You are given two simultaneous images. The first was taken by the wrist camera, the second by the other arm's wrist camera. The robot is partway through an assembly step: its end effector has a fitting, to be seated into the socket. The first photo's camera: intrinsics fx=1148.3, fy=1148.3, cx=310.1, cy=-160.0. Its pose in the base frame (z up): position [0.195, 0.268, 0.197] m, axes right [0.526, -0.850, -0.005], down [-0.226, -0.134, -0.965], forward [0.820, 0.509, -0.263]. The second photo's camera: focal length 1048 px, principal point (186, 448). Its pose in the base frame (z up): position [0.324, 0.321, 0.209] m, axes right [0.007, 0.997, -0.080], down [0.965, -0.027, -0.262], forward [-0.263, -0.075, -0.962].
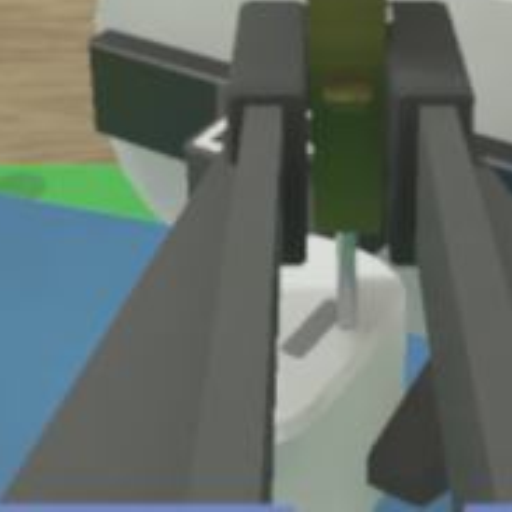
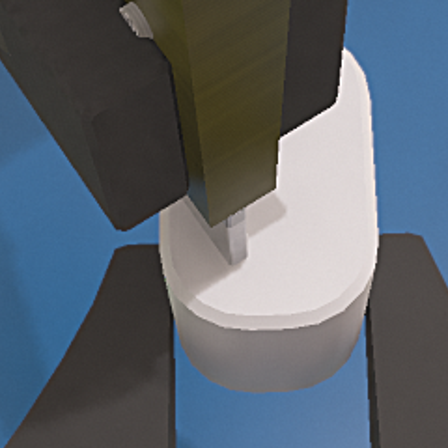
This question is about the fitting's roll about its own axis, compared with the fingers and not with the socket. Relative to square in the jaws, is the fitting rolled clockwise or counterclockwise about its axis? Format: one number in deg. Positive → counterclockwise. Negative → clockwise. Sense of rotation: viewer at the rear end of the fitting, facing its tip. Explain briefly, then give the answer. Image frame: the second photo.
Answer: Across its tip, its midline runs from (206, 233) to (223, 222)
Square in the fingers, that would run from (206, 233) to (223, 222)
So it's rolled about 0°
So: 0
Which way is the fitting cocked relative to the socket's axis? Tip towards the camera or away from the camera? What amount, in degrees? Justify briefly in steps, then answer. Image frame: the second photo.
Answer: Tip at (215, 228)
20 mm back along its center line: (199, 95)
If it were straight, that would be at (200, 101)
The difference has a component of 6.6 px away from the camera
At about 12.28 px/mm, that's 6.6 / 12.28 = 0.5 mm
Its rear end leans asin(0.5 / 20) = 1° that way, so its tip points towards the camera
So: towards, 1°
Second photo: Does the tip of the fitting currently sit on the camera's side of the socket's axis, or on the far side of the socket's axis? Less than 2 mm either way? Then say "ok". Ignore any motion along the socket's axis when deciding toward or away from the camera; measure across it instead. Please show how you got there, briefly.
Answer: The second photo: tip at (215, 228), socket at (223, 183)
The first photo: tip at (346, 301), socket at (315, 326)
Let g be the gap along the axis, d the offset away from the second photo's camera, and s the offset to the right in the second photo
s ≈ -1.1 mm
In the second photo it looks -3.8 mm out along the axis: 0.48 g + 0.88 d + 0.01 s = -3.8
In the first photo it looks 2.3 mm out along the axis: 0.79 g - 0.54 d + 0.28 s = 2.3
Solving: g = 0.3 mm, d = -4.4 mm
So: camera's side
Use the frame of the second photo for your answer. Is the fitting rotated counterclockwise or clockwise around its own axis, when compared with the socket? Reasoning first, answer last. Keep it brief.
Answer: Across its tip, its midline runs from (206, 233) to (223, 222)
Matched to the socket, that would run from (204, 228) to (225, 227)
So it's rolled about 32° counterclockwise
So: counterclockwise
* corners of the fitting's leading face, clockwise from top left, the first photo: (335, 275), (353, 275), (356, 329), (337, 329)
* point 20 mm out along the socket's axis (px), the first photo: (315, 140)
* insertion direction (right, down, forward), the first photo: [0.00, 0.97, 0.25]
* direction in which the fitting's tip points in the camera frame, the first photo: [0.01, 0.96, 0.28]
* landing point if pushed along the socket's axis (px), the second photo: (215, 229)
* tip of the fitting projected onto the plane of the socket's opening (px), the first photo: (346, 303)
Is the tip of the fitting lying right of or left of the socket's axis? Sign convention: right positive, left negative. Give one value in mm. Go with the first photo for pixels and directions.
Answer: 3.0
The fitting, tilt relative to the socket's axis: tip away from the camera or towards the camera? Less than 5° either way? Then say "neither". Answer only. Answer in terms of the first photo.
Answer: neither
